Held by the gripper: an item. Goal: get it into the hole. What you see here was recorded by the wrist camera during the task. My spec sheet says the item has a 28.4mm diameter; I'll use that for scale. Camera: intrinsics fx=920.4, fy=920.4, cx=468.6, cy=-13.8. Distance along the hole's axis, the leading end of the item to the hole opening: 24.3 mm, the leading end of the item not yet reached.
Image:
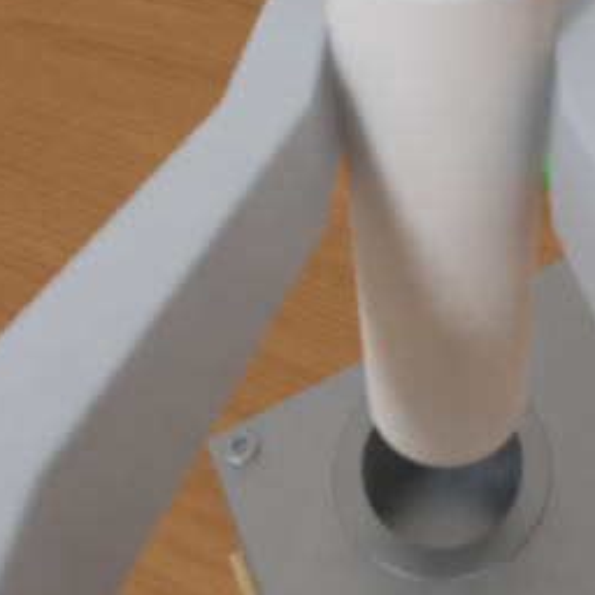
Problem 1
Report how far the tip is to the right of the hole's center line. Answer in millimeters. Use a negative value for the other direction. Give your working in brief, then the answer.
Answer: Tip at [447, 387], hole at [442, 460]
Gap along the axis ≈ 24.3 mm
Pushed straight in, it lands at [448, 456]
Its miss has a component of 6.3 px right
Scale that way ≈ 5.12 px/mm
Offset = 6.3 / 5.12 = 1.2 mm
So: +1.2
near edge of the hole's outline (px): [443, 548]
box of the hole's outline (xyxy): [361, 385, 523, 547]
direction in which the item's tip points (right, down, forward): [-0.01, 0.81, 0.58]
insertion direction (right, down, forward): [-0.01, 0.81, 0.58]
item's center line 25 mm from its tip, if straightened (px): [446, 302]
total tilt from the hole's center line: 0°
